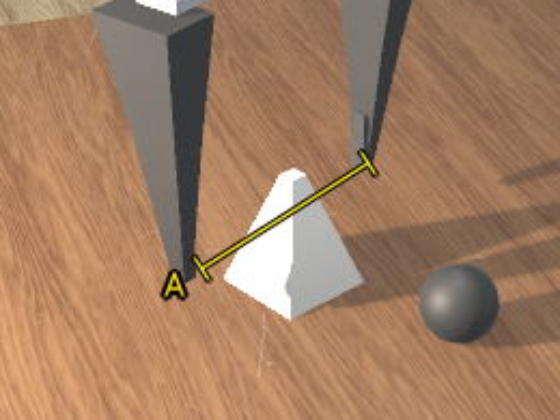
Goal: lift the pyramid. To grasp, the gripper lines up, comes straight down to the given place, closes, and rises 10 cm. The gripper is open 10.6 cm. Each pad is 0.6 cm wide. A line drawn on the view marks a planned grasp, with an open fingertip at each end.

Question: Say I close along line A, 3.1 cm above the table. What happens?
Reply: It's held firmly, and lifts cleanly.
